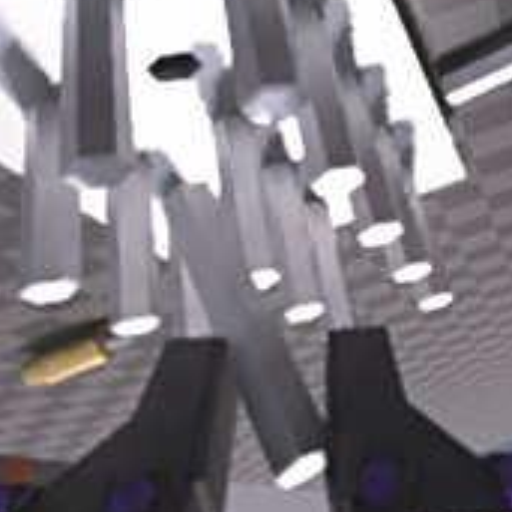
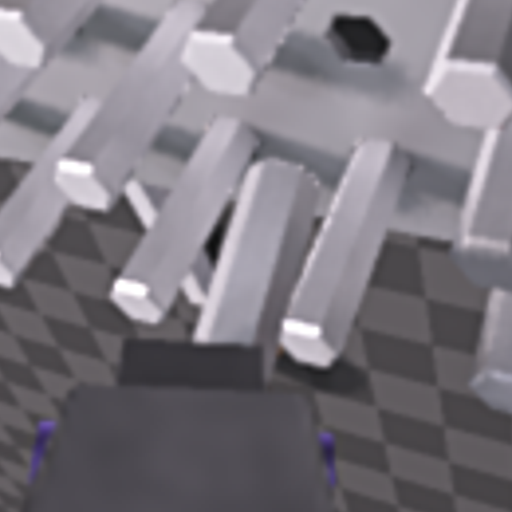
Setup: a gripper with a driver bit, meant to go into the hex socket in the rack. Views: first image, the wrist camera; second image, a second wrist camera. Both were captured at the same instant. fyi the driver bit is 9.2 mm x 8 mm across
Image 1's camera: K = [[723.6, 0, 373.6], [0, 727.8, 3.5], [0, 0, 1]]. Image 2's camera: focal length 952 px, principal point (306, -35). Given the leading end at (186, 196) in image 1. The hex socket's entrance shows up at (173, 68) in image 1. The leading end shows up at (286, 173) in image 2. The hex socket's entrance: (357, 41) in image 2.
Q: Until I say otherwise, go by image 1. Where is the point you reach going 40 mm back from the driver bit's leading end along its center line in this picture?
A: (295, 440)

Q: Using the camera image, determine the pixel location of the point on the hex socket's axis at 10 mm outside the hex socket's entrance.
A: (179, 114)

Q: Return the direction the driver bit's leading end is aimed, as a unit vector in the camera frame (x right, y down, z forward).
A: [-0.51, -0.60, 0.62]

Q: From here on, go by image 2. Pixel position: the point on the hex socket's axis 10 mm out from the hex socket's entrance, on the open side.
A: (333, 90)

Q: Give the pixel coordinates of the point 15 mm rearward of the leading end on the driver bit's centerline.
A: (249, 297)

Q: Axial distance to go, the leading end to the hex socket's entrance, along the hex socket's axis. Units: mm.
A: 25.1 mm

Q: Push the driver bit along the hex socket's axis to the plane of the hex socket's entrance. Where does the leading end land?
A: (353, 38)

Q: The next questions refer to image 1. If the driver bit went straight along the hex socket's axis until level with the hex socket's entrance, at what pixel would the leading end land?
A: (173, 70)

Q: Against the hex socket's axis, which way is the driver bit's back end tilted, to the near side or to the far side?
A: near side

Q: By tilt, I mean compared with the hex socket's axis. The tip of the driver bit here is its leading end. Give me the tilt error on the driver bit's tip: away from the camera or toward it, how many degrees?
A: Away from the camera, 8°

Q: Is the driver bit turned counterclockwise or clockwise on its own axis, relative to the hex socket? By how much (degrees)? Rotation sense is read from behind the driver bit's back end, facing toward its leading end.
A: clockwise, 13°

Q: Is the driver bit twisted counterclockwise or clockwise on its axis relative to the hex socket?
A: clockwise

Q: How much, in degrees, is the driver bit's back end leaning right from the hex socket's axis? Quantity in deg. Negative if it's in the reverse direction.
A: 14

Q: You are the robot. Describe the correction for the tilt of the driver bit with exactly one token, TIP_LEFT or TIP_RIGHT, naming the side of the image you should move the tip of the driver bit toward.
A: TIP_RIGHT
